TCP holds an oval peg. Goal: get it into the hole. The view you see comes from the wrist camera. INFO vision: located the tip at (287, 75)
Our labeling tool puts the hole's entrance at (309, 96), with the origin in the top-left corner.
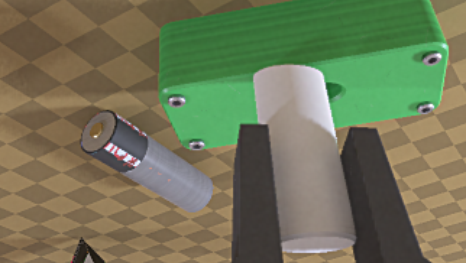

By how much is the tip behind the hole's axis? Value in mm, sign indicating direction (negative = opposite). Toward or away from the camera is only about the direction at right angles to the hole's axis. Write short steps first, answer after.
Tip at (287, 75), hole at (309, 96)
Gap along the axis ≈ 2.3 mm
Pushed straight in, it lands at (286, 68)
Its miss has a component of 31.0 px toward the viewer
Scale that way ≈ 1.99 px/mm
Offset = 31.0 / 1.99 = 15.6 mm
Answer: -15.6
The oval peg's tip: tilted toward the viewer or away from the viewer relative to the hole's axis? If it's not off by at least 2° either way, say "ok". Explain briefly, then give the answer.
If it were straight, the oval peg would be seen about 52° from end-on
It's seen about 52° from end-on
Its rear end leans 52 - 52 = 0°
Answer: ok
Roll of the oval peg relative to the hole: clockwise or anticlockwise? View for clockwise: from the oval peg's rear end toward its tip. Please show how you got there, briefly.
Across its tip, its midline runs from (256, 74) to (318, 75)
Matched to the hole, that would run from (256, 80) to (319, 69)
So it's rolled about 16° clockwise
Answer: clockwise
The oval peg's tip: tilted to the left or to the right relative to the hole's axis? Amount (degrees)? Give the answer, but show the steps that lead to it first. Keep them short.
Tip at (287, 75)
50 mm back along its center line: (314, 240)
If it were straight, that would be at (314, 240)
The difference has a component of 0.0 px to the right
At about 4.27 px/mm, that's 0.0 / 4.27 = 0.0 mm
Its rear end leans asin(0.0 / 50) = 0° that way
Answer: 0°
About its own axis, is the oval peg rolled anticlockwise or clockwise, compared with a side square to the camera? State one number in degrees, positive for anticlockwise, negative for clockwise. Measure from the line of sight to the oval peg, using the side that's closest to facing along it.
-16
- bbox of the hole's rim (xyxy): [277, 84, 342, 108]
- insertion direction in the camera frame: [-0.08, -0.78, 0.62]
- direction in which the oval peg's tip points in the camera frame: [-0.08, -0.78, 0.62]
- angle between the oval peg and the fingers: 9°
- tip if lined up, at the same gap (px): (311, 102)
